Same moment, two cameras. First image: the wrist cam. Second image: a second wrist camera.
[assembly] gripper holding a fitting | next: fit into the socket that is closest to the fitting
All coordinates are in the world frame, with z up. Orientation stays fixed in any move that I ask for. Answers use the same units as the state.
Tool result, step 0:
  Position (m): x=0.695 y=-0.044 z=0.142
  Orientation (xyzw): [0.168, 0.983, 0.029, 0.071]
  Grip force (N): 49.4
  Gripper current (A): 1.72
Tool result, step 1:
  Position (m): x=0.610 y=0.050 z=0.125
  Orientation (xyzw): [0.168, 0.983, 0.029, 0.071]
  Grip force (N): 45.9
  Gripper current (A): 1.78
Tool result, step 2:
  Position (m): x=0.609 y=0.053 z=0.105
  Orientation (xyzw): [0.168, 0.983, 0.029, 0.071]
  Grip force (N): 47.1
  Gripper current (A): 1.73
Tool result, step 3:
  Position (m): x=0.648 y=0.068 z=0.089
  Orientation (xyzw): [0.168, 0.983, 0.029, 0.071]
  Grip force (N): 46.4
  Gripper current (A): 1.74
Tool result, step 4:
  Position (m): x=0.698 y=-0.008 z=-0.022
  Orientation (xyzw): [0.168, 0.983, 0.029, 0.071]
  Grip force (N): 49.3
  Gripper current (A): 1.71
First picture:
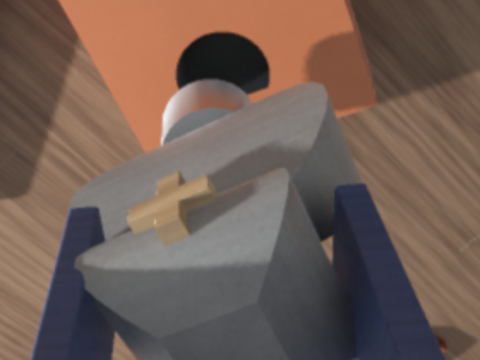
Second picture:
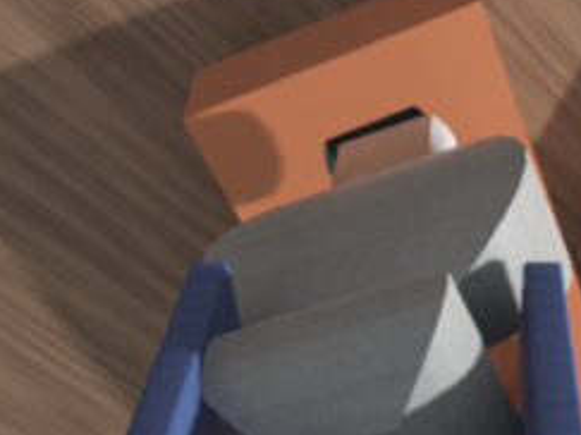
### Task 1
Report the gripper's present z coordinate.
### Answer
-0.022 m
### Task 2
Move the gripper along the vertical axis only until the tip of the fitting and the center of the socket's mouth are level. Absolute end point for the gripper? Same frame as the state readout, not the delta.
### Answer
x=0.698 y=-0.008 z=-0.033
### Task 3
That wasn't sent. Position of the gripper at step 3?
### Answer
x=0.648 y=0.068 z=0.089
